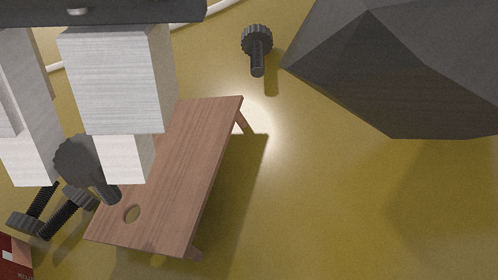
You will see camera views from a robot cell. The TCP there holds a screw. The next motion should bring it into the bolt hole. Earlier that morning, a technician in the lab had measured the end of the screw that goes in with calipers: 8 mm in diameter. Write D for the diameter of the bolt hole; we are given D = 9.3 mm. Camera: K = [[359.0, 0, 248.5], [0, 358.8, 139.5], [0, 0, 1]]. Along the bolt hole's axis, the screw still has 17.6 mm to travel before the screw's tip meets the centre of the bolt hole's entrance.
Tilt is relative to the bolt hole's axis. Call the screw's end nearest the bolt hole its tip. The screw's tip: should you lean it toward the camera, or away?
toward

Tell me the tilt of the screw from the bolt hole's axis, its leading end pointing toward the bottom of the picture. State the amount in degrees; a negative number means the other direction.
+11

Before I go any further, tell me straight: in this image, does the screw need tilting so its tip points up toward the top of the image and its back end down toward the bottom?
Yes

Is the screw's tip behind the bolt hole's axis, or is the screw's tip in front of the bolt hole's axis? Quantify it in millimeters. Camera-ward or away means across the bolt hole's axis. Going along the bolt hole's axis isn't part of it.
In front, 5 mm

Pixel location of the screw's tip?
[112, 197]

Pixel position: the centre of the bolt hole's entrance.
[131, 213]

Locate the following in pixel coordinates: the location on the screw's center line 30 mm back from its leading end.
[84, 156]

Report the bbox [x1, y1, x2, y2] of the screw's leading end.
[103, 189, 122, 205]

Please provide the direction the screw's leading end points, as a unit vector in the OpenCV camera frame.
[0.03, 0.60, 0.80]

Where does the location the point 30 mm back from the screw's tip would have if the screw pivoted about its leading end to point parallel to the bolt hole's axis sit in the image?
[55, 158]

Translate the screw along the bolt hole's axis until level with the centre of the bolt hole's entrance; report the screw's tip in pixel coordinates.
[139, 214]
